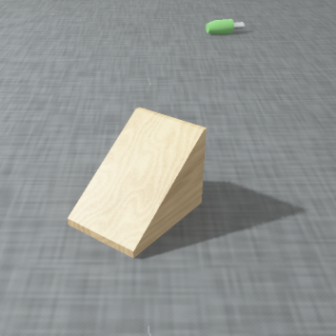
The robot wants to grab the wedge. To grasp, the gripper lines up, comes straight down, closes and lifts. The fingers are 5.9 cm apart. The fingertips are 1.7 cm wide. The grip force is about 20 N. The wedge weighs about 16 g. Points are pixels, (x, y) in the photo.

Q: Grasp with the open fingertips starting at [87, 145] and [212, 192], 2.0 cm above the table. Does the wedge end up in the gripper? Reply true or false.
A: true
